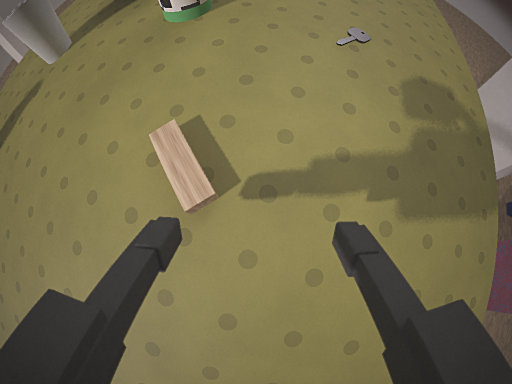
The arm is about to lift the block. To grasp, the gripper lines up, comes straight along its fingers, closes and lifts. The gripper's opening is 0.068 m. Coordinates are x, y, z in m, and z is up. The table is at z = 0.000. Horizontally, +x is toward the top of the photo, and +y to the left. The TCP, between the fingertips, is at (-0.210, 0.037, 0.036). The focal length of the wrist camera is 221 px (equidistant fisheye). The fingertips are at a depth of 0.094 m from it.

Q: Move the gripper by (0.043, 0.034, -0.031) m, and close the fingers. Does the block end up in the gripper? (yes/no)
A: yes
